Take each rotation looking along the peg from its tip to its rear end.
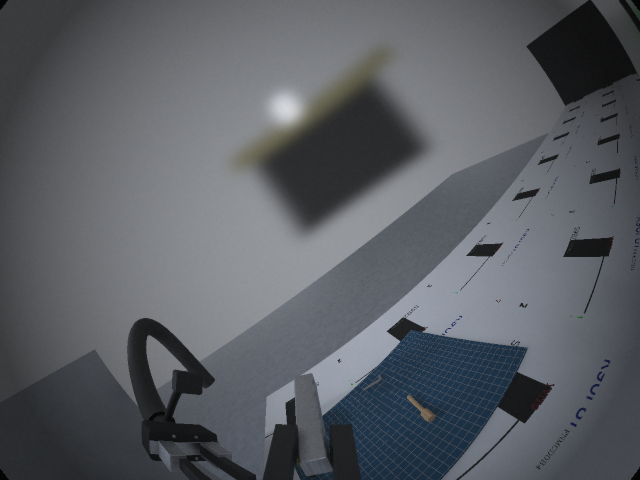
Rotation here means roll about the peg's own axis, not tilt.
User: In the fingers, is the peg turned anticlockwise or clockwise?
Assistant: Clockwise
